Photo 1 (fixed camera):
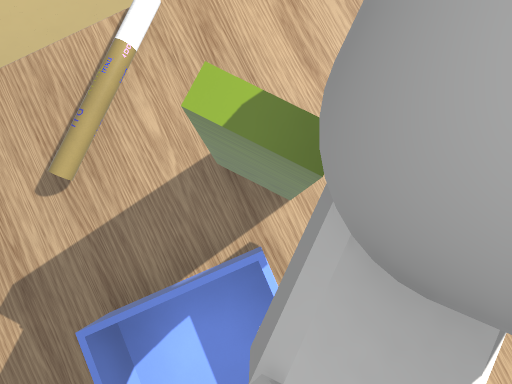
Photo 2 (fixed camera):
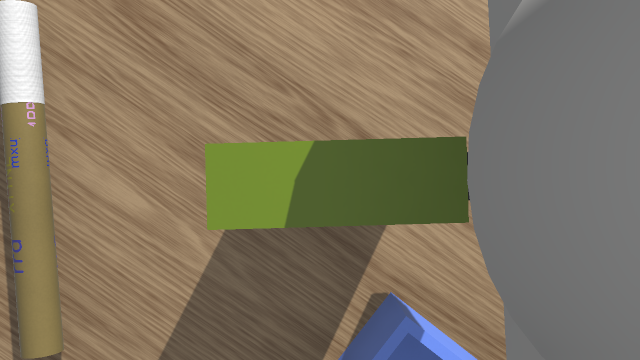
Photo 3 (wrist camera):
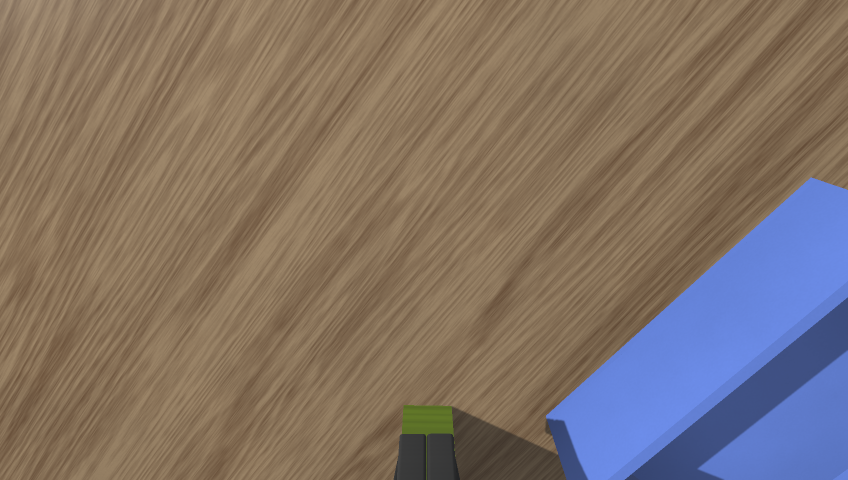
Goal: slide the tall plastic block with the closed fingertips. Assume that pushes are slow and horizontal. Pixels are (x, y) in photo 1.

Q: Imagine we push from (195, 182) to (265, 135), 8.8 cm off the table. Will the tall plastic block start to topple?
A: Yes.
